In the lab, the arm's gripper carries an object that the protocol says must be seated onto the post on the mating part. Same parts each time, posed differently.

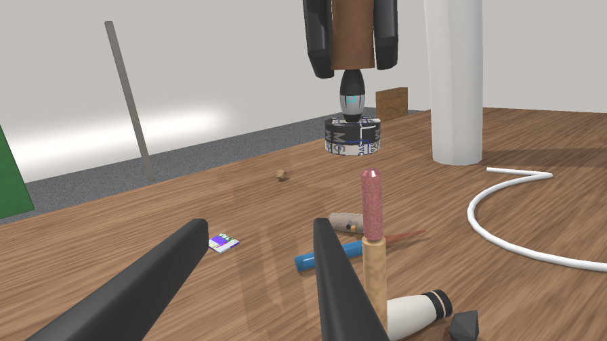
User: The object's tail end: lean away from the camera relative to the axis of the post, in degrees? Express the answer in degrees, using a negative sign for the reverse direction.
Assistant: 0
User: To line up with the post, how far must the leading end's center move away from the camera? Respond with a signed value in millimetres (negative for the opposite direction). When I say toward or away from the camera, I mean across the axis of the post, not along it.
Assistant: 9
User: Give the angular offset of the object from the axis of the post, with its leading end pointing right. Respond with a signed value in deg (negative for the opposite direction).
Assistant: -3
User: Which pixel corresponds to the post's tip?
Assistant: (371, 169)

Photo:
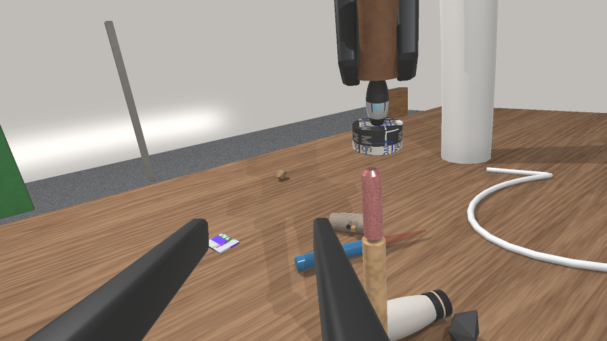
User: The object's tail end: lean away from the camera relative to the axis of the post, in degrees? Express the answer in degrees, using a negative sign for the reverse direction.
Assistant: -5
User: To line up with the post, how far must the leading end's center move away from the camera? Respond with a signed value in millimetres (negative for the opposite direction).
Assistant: -8
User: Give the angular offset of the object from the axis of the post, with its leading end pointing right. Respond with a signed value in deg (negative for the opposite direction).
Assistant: -2
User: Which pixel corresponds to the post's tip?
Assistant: (371, 169)

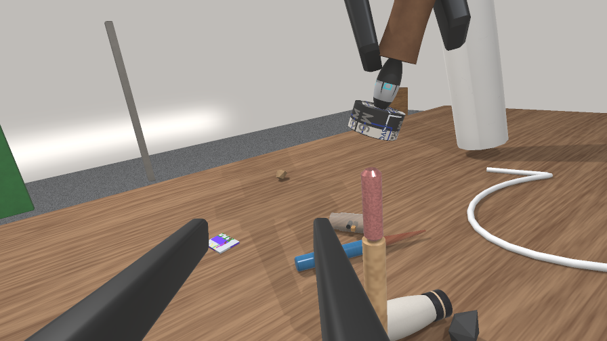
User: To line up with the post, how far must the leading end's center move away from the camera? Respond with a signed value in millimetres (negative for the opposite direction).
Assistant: -4
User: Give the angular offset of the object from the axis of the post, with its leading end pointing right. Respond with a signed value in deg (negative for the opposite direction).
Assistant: -19
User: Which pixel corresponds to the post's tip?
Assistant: (371, 169)

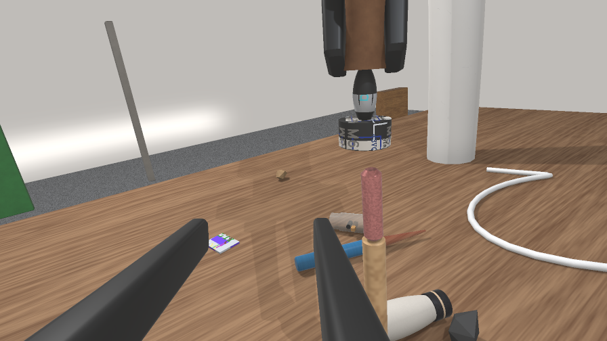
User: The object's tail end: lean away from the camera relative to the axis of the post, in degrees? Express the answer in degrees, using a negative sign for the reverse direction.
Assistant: 2
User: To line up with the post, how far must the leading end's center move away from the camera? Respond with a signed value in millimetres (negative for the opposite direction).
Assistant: 1
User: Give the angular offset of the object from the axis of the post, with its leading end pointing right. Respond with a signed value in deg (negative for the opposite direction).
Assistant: -3
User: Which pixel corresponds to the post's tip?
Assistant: (371, 169)

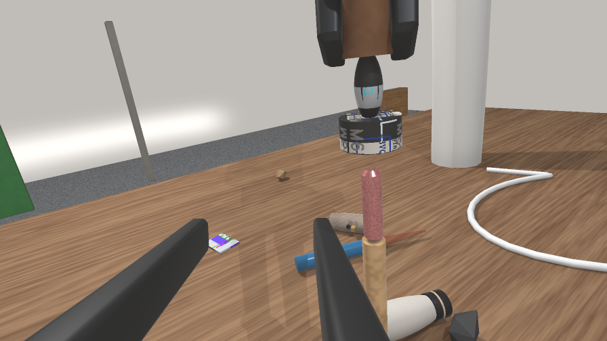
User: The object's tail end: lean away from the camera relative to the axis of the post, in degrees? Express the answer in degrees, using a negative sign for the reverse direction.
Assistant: 0
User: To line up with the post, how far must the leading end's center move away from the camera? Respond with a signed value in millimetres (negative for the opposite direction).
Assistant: 20
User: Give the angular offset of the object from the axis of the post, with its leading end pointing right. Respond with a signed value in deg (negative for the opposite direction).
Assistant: 0
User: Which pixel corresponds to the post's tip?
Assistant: (371, 169)

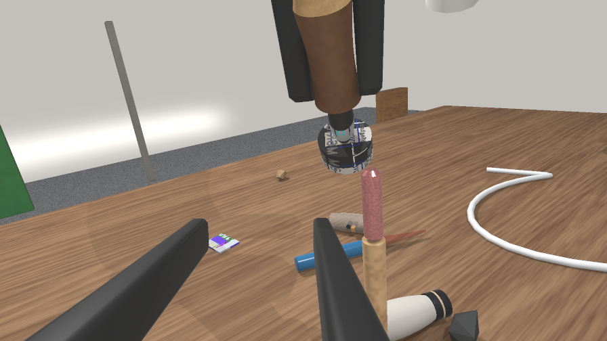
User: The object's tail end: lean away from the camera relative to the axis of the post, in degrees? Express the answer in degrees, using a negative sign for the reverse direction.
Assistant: -33
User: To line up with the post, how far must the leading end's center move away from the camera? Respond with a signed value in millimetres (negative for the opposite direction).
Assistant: 3
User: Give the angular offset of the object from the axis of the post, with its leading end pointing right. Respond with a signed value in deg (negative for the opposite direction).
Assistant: 3
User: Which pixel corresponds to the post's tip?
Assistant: (371, 169)

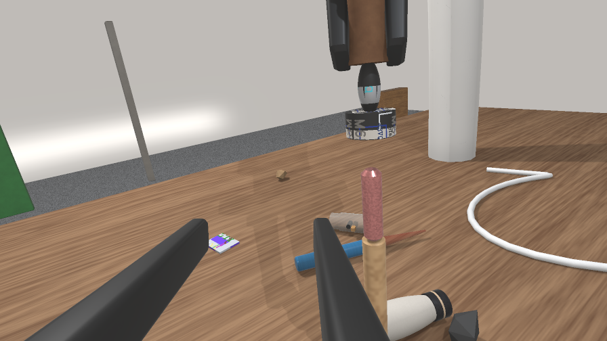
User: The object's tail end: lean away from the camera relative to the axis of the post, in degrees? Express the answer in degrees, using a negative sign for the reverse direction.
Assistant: 4
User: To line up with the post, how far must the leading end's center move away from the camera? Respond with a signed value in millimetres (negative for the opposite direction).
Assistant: -7
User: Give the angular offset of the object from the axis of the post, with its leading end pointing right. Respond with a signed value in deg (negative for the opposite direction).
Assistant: 0
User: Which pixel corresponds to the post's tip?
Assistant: (371, 169)

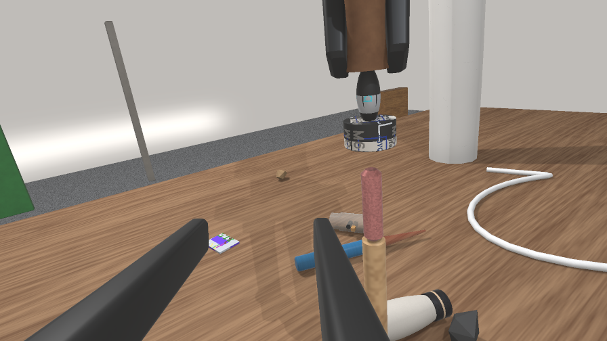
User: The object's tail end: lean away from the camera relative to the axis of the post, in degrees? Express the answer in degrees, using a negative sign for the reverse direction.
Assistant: 0
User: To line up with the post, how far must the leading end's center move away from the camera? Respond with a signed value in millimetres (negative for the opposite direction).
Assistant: 0
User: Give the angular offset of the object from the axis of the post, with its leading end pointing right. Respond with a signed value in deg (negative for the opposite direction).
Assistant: 0
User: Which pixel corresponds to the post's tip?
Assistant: (371, 169)
